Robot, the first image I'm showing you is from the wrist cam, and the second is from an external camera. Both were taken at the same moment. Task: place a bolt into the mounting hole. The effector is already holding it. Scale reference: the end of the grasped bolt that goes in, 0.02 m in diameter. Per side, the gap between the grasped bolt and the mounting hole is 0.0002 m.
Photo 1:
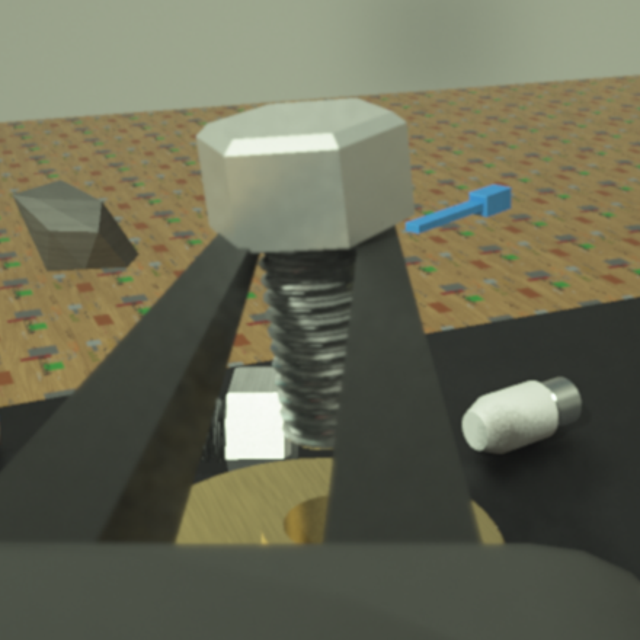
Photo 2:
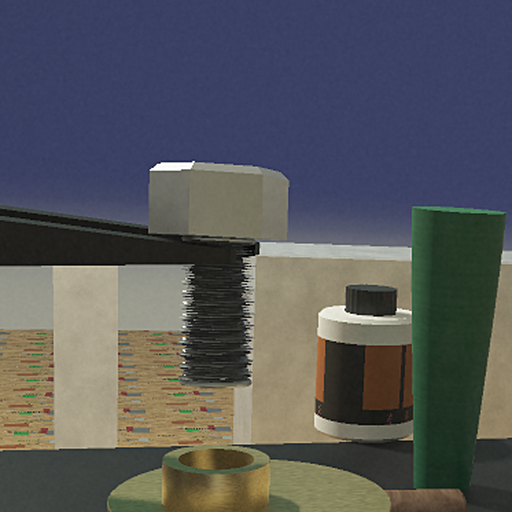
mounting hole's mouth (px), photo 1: (337, 522)
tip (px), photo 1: (335, 424)
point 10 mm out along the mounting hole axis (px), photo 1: (336, 474)
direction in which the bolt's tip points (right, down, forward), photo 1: [0.09, 0.95, 0.31]
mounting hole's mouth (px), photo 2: (216, 458)
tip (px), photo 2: (215, 384)
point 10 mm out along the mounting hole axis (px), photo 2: (217, 423)
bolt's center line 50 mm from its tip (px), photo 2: (220, 195)
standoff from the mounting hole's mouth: 21 mm
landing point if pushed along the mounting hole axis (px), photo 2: (214, 458)
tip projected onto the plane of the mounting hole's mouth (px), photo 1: (336, 524)
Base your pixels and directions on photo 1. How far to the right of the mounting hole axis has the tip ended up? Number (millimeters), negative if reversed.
0
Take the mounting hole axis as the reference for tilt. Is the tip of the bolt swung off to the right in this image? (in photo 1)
Yes.
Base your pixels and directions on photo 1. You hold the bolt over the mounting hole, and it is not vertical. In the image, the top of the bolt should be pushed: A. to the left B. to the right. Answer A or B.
B
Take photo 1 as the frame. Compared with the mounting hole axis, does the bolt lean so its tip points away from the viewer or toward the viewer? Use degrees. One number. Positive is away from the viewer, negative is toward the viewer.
+1
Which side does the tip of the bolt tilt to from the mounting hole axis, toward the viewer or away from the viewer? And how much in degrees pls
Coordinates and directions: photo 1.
away, 1°
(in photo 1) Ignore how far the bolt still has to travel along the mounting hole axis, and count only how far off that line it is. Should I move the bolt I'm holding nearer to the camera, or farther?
I should move it farther.
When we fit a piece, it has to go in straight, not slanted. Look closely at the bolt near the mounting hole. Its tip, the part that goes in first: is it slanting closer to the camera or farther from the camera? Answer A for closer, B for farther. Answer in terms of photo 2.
A
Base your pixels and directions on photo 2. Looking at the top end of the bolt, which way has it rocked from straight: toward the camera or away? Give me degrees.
Away from the camera, 5°
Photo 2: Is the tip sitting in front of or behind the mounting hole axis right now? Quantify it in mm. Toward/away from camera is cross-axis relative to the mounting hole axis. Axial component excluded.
0 mm
